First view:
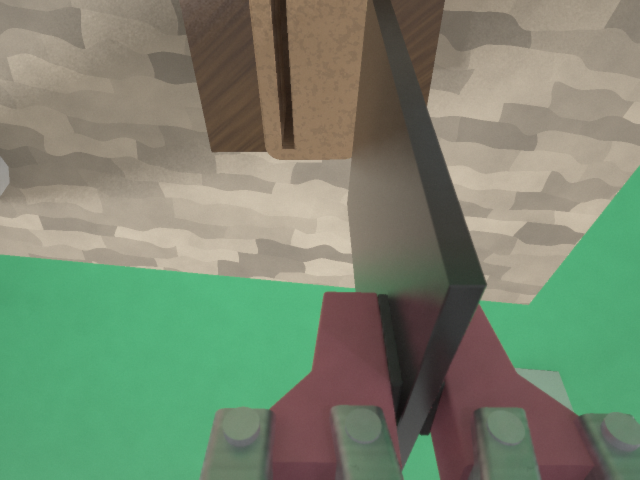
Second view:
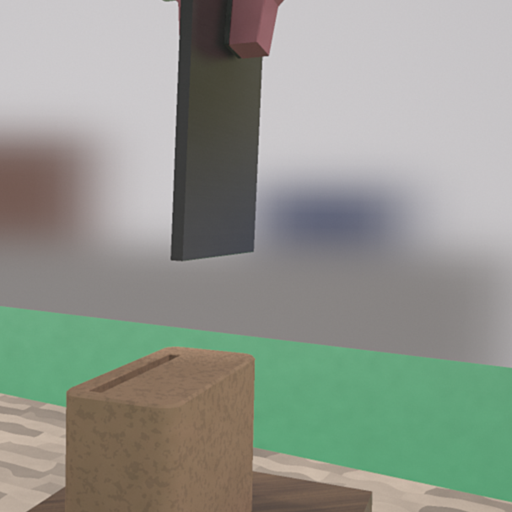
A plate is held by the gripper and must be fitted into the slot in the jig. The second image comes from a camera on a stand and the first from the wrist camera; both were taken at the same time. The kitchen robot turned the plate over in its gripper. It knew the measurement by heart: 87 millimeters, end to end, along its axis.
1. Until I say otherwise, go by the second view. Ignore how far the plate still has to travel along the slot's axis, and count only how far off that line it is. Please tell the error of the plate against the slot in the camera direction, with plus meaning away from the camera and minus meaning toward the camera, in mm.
-2.4 mm
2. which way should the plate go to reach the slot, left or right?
left
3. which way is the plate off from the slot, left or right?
right
